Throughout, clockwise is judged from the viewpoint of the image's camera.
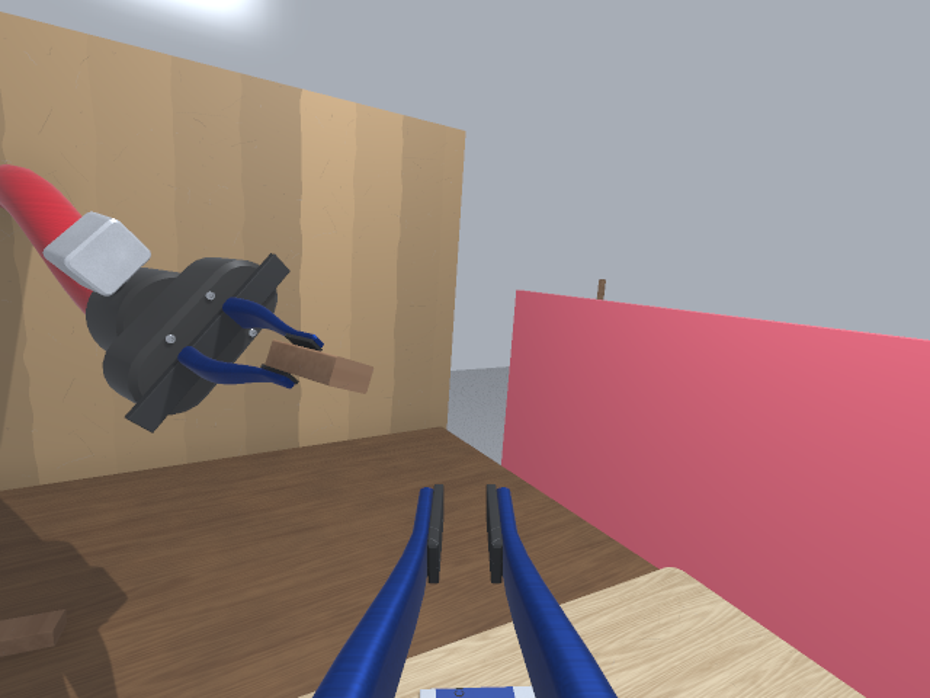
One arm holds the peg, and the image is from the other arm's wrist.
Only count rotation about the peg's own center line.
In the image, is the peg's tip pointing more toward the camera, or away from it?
Toward

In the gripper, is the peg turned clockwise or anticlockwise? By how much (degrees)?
23.2 deg anticlockwise
